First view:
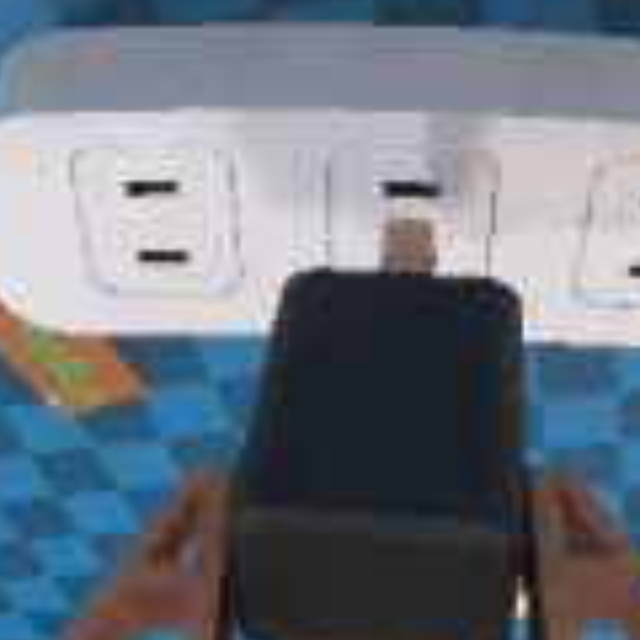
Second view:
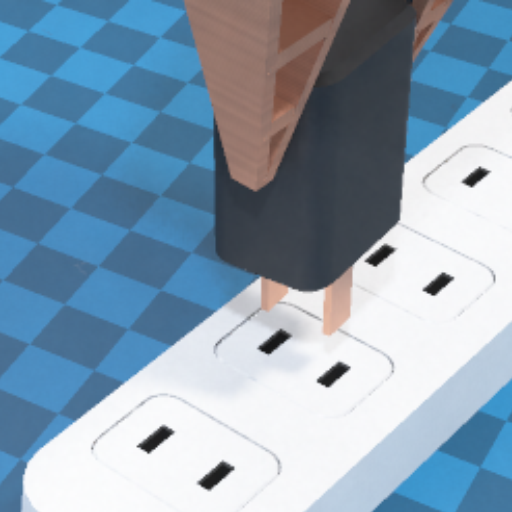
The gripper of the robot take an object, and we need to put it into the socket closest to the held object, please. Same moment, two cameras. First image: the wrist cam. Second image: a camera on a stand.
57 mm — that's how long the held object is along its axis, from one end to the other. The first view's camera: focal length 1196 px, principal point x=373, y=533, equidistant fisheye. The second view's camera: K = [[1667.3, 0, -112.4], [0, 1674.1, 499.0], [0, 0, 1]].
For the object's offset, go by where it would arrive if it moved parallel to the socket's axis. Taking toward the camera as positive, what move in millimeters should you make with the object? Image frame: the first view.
-1.6 mm

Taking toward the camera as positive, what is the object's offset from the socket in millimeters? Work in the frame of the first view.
1.6 mm

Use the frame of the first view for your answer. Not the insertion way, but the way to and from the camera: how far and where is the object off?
1.6 mm too close to the camera

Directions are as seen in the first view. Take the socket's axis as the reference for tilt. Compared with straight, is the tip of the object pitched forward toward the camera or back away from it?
The tip is pitched back away from the camera.

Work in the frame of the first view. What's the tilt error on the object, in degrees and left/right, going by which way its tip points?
4° right

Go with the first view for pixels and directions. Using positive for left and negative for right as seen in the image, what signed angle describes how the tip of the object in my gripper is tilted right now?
-4°
